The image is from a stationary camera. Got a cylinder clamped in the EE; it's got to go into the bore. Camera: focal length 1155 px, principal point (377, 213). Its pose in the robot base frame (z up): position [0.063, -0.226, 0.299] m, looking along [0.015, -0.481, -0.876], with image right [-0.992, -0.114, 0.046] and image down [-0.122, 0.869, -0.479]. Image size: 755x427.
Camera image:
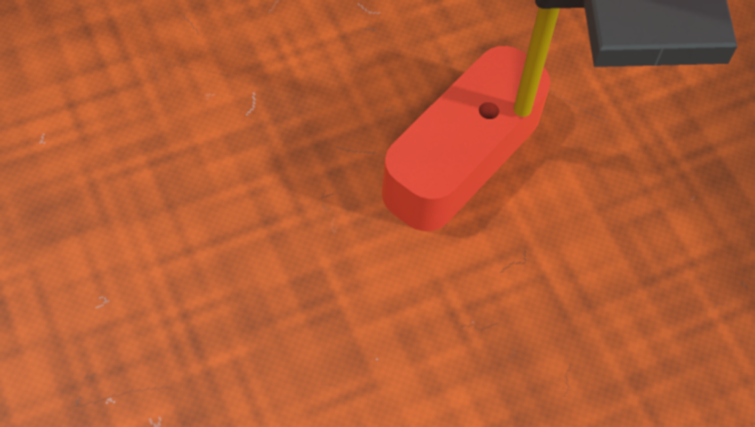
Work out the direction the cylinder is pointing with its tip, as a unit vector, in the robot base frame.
[-0.01, -0.04, -1.00]

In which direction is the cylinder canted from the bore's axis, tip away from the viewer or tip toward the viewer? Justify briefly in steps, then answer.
If it were straight, the cylinder would be seen about 35° from end-on
It's seen about 33° from end-on
Its top leans 35 - 33 = 2° toward the viewer, so its tip points away from the viewer
So: away

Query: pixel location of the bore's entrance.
(488, 110)

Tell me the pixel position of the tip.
(522, 109)

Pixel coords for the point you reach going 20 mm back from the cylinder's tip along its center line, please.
(533, 68)

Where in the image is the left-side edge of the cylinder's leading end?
(513, 106)

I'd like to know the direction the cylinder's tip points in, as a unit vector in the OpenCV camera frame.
[-0.03, 0.45, 0.89]

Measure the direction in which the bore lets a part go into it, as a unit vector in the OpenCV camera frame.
[-0.05, 0.48, 0.88]

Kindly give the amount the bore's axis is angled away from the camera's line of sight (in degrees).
35

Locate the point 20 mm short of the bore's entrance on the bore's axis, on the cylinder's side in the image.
(498, 68)

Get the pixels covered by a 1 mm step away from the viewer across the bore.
3.0

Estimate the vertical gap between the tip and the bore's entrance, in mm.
1.7

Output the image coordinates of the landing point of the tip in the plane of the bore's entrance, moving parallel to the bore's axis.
(521, 112)

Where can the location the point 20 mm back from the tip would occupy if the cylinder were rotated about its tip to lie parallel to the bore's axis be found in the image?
(534, 66)
